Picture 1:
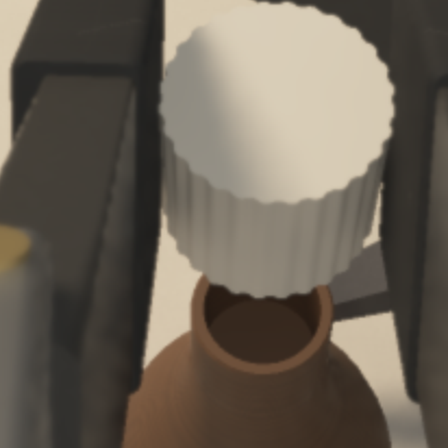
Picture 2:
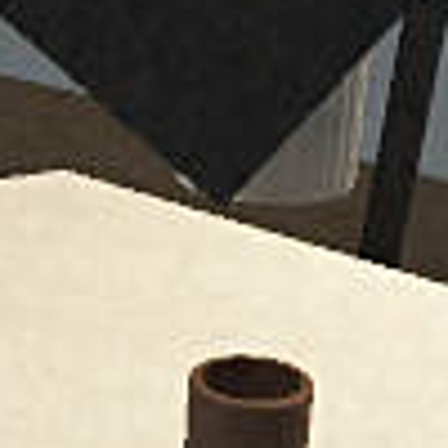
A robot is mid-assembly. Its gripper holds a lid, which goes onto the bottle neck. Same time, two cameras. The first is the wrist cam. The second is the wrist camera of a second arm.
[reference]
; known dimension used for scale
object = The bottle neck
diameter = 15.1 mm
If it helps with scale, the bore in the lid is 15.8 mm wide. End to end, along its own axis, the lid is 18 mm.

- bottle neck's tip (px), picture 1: (262, 308)
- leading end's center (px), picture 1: (268, 200)
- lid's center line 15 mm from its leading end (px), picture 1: (275, 117)
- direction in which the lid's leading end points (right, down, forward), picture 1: [-0.03, 0.53, 0.85]
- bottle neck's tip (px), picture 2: (251, 379)
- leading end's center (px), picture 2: (265, 179)
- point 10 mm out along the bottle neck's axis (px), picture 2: (257, 300)
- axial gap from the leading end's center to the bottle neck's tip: 24.3 mm
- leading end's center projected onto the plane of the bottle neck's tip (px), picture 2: (248, 378)
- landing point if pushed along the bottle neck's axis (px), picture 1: (260, 311)
